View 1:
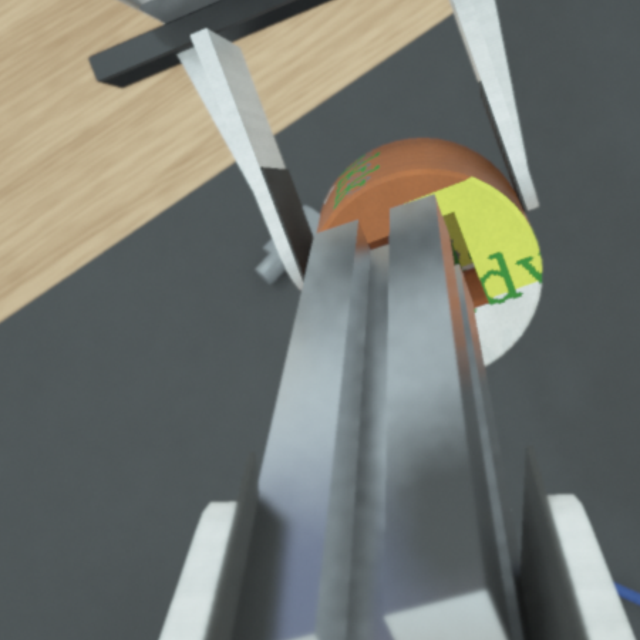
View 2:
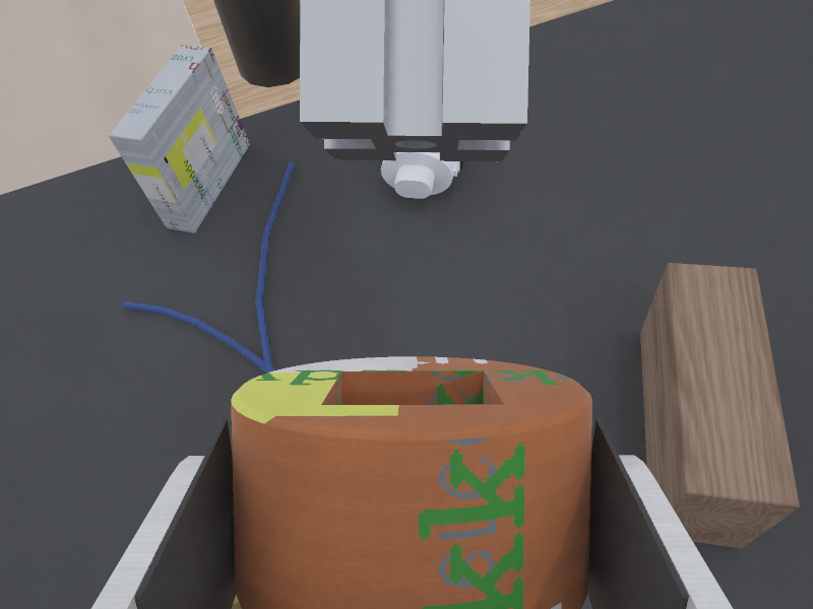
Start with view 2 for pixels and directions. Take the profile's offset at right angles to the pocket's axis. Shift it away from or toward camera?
Away
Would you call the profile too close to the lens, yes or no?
Yes
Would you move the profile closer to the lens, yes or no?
No
